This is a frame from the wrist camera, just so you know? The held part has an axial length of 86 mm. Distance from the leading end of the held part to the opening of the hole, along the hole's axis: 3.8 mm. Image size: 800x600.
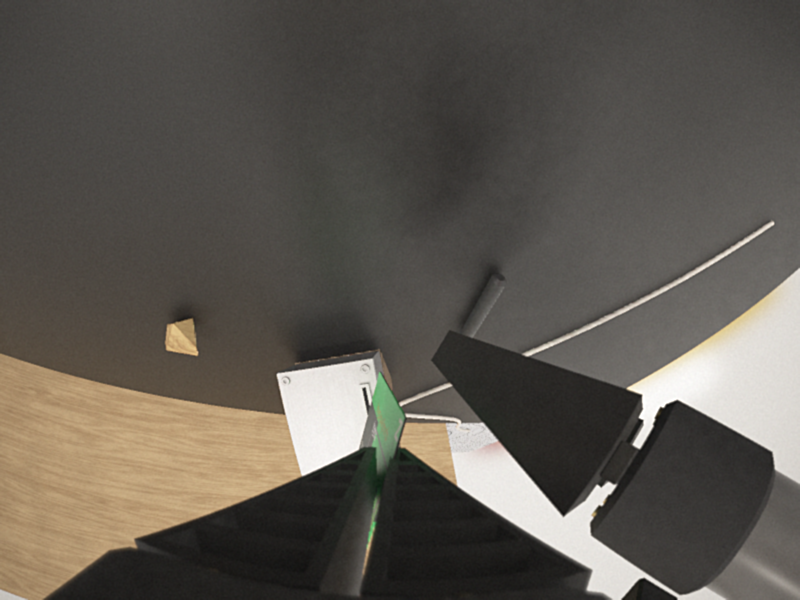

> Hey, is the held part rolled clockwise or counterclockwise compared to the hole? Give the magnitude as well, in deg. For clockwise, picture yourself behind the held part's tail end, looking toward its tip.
clockwise, 26 degrees

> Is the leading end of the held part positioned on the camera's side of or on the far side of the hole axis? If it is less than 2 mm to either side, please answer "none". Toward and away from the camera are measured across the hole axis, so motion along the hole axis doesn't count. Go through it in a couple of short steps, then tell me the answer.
Tip at x=367, y=416, hole at x=373, y=432
Gap along the axis ≈ 3.8 mm
Pushed straight in, it lands at x=368, y=414
Its miss has a component of 15.5 px towards the camera
Scale that way ≈ 1.6 px/mm
Offset = 15.5 / 1.6 = 9.7 mm
=> camera's side

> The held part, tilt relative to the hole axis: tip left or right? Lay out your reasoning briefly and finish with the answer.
Tip at x=367, y=416
50 mm back along its center line: x=375, y=450
If it were straight, that would be at x=354, y=449
The difference has a component of 20.2 px right
At about 2.33 px/mm, that's 20.2 / 2.33 = 8.7 mm
Its tail end leans asin(8.7 / 50) = 10° that way, so its tip points left
=> left

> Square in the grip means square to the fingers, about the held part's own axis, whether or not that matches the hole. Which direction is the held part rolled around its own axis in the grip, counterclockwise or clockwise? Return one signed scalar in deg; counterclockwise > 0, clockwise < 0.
-16
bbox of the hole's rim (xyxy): [361, 386, 384, 474]
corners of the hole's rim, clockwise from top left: x=361, y=387, x=366, y=386, x=384, y=474, x=380, y=474
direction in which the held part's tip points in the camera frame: [-0.15, 0.03, 0.99]
